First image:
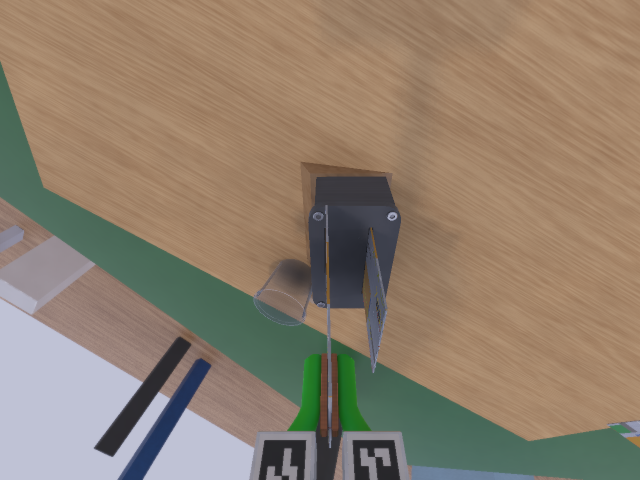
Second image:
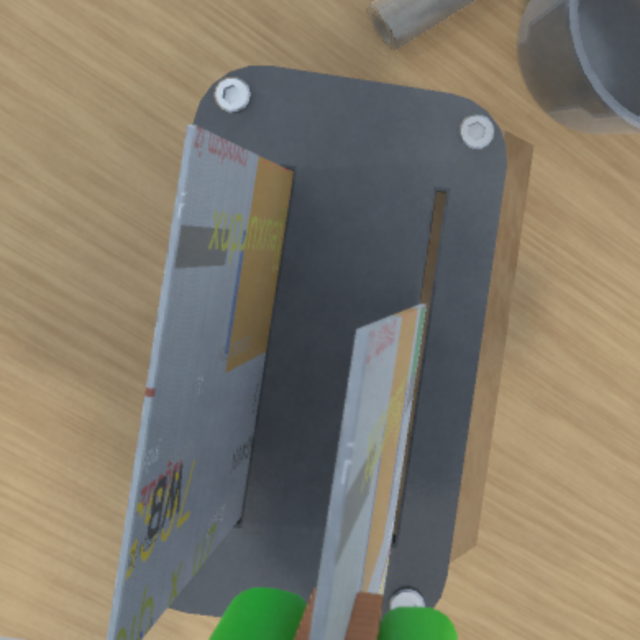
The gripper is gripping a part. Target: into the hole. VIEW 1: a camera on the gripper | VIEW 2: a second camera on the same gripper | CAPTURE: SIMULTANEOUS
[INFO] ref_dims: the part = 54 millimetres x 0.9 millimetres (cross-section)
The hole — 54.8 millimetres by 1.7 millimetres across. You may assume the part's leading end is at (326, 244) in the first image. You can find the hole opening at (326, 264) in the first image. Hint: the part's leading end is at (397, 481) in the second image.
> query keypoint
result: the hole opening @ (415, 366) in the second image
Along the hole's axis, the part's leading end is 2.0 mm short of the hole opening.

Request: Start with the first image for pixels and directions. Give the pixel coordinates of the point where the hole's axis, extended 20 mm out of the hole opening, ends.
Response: (326, 291)
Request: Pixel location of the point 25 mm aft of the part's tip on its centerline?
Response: (327, 280)
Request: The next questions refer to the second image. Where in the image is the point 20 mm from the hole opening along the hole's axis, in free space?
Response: (408, 385)
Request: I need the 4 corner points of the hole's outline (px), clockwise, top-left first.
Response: (435, 193), (446, 195), (395, 540), (384, 539)
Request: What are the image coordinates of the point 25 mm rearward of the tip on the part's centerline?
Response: (383, 524)
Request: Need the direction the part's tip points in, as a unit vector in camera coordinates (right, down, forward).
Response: [-0.05, 0.07, 1.00]
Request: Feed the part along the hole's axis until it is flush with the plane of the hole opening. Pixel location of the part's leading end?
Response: (398, 478)
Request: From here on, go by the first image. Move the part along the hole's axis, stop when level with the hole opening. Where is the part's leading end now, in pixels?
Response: (326, 242)
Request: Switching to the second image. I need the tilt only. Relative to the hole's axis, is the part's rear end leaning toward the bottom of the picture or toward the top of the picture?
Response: Up
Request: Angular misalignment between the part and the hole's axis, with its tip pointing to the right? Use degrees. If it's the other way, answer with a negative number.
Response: 0
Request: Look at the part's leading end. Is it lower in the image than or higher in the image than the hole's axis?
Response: Lower
